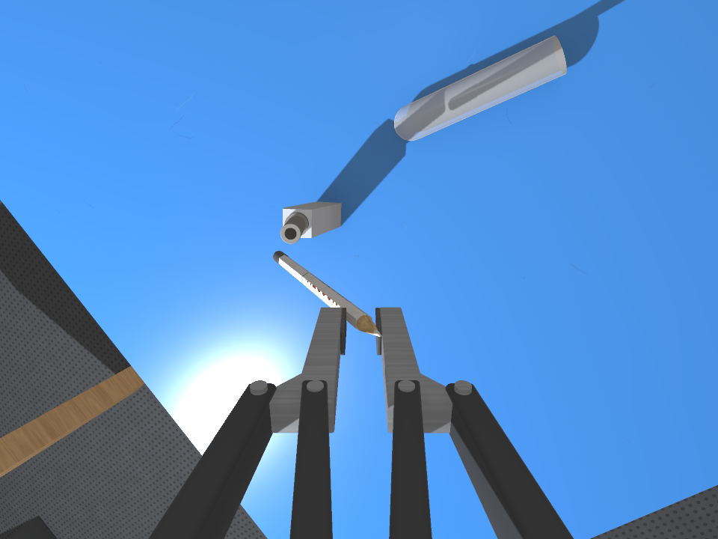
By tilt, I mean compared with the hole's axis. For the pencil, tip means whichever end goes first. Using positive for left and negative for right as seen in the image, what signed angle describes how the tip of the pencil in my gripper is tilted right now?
21°
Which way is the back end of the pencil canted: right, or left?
It's canted right.
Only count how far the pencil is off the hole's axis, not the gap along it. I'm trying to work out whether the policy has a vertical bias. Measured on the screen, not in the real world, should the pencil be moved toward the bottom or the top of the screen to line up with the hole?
Top
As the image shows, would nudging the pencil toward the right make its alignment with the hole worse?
No
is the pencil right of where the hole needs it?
no
